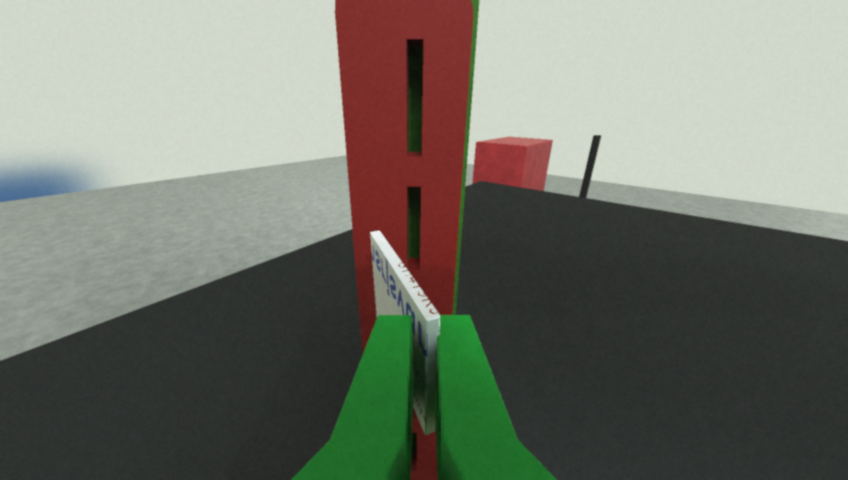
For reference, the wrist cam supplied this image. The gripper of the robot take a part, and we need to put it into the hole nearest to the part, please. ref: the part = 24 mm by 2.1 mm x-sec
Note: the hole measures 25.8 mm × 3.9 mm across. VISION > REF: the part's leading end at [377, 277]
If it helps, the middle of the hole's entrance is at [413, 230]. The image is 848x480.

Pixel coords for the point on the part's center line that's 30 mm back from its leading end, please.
[427, 372]
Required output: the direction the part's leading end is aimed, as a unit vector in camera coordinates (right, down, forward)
[-0.38, -0.39, 0.84]
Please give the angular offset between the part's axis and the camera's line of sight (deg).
34°
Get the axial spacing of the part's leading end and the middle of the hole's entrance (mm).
18.1 mm
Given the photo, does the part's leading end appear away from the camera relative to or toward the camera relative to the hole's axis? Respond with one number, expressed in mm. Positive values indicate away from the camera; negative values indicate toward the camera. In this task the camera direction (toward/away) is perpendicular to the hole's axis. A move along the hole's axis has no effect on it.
6.2
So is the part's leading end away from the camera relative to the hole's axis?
Yes
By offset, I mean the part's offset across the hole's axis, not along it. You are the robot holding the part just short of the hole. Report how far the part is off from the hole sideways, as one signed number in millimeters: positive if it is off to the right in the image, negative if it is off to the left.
-7.0 mm
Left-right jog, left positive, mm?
-7.0 mm
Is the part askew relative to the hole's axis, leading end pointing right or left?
Left
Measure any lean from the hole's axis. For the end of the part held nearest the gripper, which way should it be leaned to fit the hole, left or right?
left
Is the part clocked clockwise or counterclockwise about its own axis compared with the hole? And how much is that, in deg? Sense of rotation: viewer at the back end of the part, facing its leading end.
Counterclockwise, 1°
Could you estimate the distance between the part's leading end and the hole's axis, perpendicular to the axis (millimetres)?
9.4 mm
